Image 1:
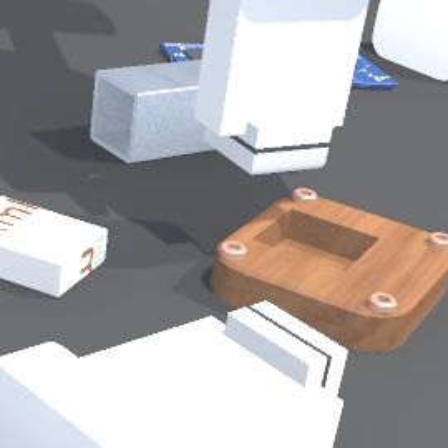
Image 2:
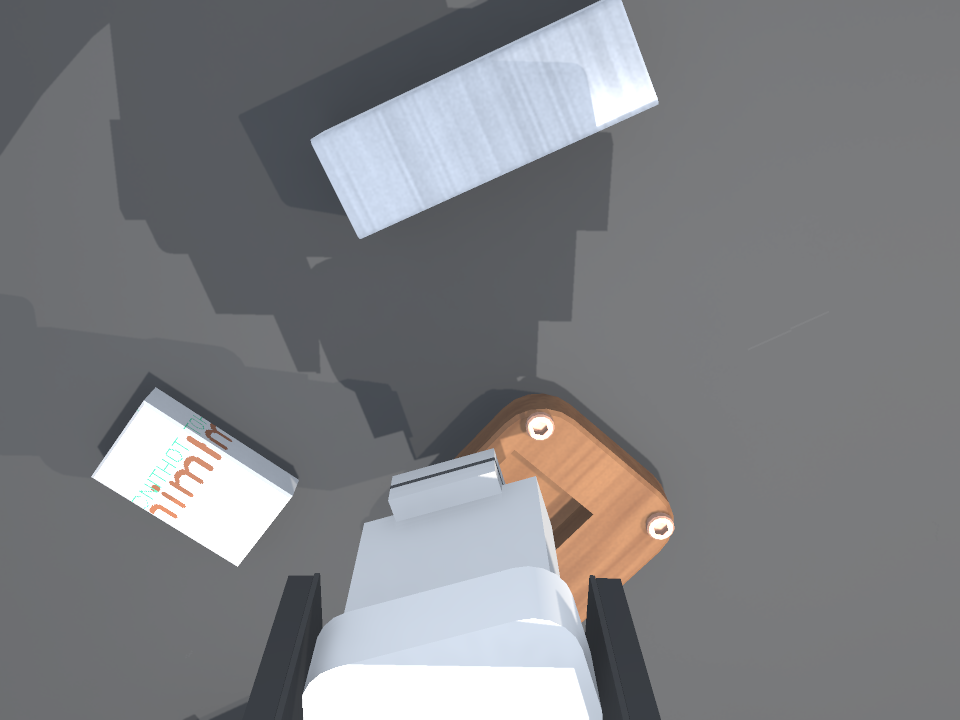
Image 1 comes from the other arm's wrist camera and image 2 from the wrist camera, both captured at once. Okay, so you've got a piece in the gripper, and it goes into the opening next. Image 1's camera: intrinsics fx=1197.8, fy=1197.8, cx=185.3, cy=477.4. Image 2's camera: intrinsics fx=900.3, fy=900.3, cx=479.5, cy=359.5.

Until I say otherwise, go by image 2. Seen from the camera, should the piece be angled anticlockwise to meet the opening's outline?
Yes
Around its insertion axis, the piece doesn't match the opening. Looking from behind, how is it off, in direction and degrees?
Clockwise by 31.4°
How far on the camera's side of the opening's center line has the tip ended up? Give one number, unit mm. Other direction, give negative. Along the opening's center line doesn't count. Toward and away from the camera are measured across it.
12.4
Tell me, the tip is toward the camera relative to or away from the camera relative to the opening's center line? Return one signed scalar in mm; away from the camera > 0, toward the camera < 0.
-12.4
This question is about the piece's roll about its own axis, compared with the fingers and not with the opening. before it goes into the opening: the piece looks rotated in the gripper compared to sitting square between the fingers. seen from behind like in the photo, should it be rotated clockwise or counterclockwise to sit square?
clockwise
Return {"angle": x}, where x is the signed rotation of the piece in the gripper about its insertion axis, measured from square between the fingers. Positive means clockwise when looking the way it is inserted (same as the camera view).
{"angle": -18.1}
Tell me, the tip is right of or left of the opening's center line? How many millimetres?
Left, 12.3 mm
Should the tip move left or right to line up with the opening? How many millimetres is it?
Right, 12.3 mm
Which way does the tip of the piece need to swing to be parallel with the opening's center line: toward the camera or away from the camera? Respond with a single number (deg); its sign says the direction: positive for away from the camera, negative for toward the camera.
0.0
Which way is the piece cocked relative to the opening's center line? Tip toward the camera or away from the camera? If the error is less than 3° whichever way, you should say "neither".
neither
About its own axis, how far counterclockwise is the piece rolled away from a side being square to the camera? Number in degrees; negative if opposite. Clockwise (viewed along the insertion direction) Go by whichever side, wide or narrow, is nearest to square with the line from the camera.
18.7
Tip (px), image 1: (263, 154)
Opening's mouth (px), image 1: (317, 238)
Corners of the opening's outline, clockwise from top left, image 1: (251, 239), (291, 208), (380, 238), (344, 271)
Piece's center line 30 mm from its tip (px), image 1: (286, 23)
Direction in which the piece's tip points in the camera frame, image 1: [-0.13, 0.80, 0.58]
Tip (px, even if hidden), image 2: (458, 504)
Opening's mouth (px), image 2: (517, 518)
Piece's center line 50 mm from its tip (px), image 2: (454, 669)
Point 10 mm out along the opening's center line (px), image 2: (520, 542)
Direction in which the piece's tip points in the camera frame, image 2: [-0.01, -0.34, 0.94]
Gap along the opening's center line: 15.4 mm
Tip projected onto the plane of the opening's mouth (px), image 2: (459, 470)
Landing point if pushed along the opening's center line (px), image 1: (252, 215)
